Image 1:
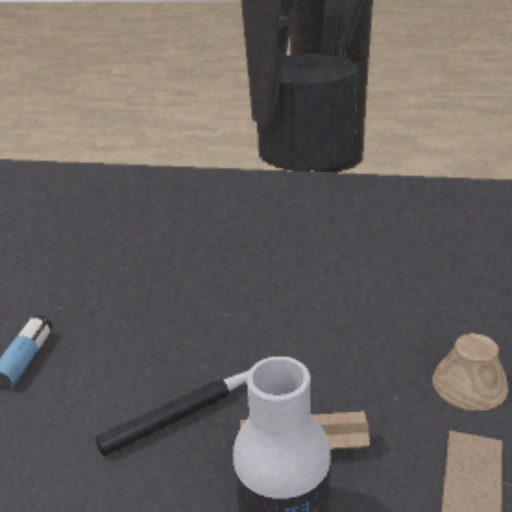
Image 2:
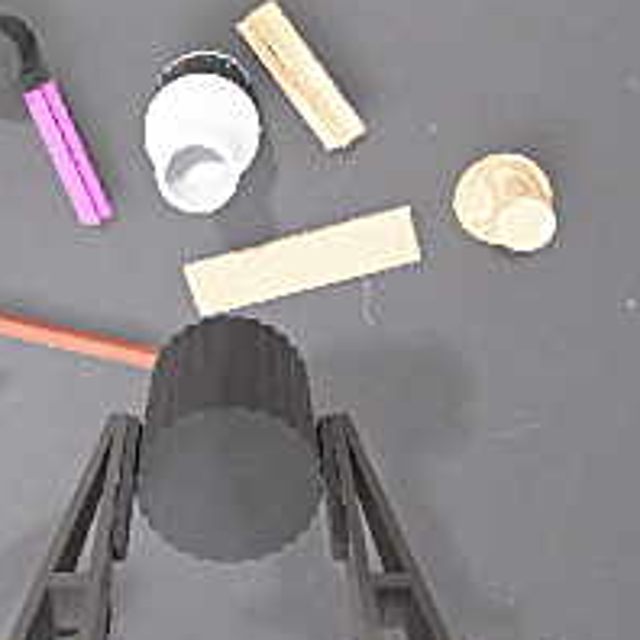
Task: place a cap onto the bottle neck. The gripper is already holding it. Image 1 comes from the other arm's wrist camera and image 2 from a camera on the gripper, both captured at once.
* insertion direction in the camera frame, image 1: [0.04, 0.82, 0.57]
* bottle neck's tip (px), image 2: [197, 175]
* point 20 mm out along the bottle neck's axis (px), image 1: [276, 334]
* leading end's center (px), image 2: [229, 384]
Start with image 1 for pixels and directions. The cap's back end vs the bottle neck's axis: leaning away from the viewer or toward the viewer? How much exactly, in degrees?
0.0°
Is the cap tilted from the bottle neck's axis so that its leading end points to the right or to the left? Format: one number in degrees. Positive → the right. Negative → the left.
0.0
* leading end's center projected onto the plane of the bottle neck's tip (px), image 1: [308, 368]
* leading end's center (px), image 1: [306, 151]
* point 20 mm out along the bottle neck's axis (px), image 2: [194, 203]
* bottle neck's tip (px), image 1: [278, 376]
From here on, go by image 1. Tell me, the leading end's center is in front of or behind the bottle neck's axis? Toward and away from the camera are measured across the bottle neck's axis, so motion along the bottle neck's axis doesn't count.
behind
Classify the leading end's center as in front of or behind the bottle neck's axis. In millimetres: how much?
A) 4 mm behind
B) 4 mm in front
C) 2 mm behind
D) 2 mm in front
A
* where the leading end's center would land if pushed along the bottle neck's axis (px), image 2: [229, 198]
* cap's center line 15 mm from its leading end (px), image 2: [229, 444]
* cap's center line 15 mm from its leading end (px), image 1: [306, 100]
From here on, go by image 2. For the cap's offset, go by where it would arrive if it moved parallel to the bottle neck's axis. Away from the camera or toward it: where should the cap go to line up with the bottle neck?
Toward it
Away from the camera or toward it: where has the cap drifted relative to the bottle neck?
Away from it
